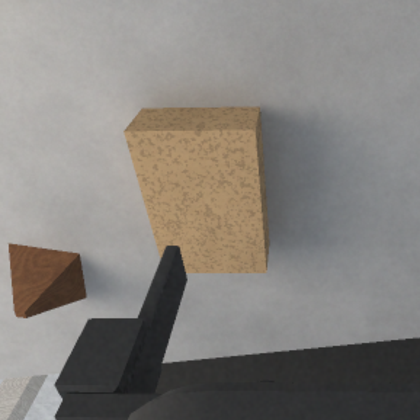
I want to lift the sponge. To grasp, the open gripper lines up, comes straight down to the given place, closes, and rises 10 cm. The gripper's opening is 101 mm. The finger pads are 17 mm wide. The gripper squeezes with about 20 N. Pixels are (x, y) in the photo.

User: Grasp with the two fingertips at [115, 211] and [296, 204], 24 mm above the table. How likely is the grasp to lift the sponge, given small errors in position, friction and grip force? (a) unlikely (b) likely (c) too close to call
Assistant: c
